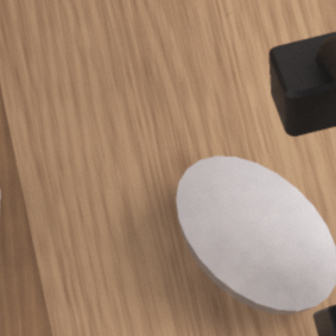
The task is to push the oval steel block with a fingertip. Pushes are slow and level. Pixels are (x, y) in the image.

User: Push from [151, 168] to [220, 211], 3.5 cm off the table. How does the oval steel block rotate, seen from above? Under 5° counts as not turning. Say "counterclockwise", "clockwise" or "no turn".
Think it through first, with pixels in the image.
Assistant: In the image, it goes mostly right.
The center of mass is at [254, 238]. Projected to the push's height, it's at [256, 234].
The push's line passes through the center of mass.
Pushing right, through the center of mass, slides it with almost no turn.
Answer: no turn
